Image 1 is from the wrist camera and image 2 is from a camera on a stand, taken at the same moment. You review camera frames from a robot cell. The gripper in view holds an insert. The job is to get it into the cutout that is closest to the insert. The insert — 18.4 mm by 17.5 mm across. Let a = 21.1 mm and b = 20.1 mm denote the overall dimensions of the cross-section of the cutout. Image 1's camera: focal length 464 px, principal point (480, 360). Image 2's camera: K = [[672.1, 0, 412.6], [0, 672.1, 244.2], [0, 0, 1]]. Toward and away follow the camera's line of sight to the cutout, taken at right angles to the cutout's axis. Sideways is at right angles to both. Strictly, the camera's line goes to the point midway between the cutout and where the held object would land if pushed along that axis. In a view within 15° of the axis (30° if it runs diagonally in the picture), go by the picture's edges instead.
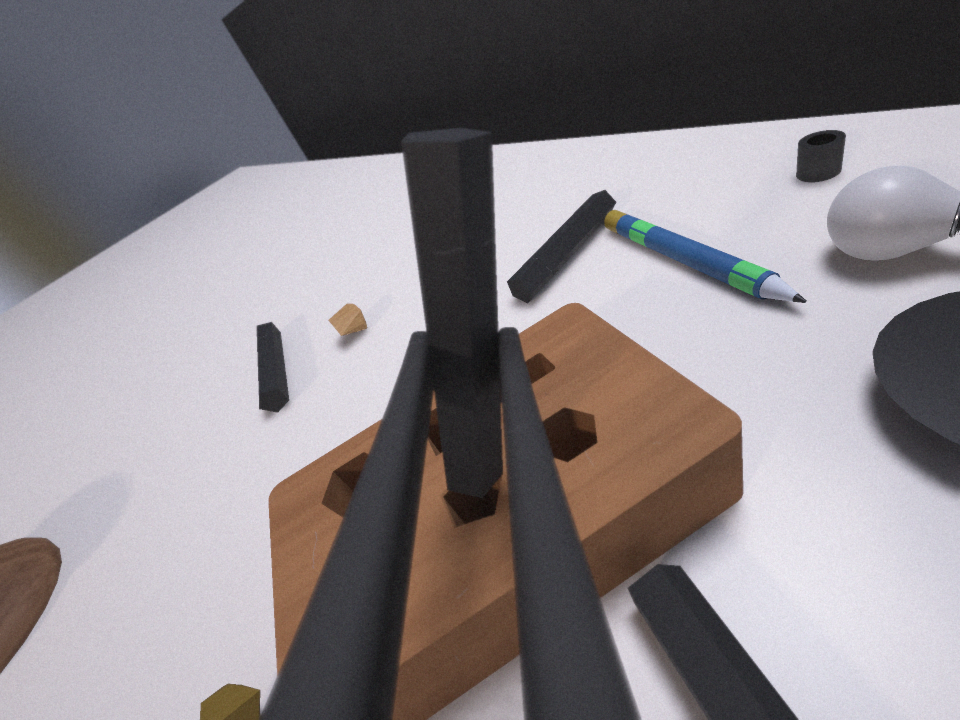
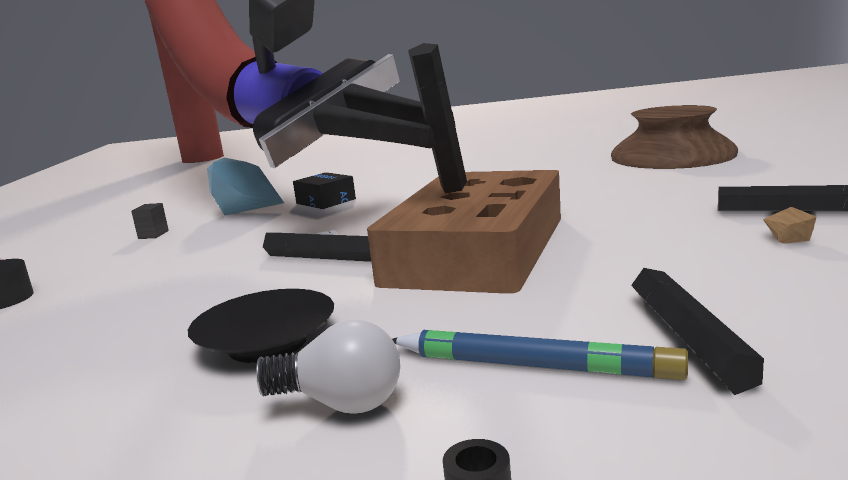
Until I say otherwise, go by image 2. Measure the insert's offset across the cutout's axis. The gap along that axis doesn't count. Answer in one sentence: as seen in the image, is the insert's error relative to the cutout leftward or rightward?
Its error is leftward.
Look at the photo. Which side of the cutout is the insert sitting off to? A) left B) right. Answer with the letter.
A
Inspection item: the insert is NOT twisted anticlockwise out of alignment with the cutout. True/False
True
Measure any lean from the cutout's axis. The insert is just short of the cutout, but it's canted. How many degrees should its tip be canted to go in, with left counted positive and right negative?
+6.6°
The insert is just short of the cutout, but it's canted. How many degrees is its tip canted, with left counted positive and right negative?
-6.6°
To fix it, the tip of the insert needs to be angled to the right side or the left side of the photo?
It needs to be angled to the left side.
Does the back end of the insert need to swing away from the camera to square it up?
Yes
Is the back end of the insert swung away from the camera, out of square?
No
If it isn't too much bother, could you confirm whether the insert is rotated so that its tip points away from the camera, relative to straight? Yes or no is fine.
Yes
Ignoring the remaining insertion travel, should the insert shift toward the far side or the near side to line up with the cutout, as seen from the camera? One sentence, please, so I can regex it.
It should shift toward the far side.
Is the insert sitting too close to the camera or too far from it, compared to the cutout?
Too close
